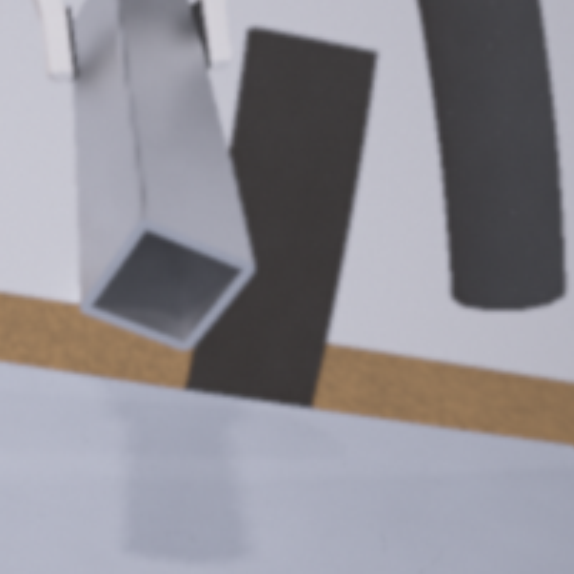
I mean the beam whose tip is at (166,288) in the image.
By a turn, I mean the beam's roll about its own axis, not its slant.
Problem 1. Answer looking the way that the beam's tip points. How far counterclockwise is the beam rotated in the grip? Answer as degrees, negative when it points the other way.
26

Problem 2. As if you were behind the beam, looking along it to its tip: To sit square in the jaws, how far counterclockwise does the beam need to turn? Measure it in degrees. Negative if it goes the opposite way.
-26

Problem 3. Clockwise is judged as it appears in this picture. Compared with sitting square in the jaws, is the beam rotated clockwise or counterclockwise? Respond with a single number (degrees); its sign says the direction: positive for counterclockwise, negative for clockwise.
-26

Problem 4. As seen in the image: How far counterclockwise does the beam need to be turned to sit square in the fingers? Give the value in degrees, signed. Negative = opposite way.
26
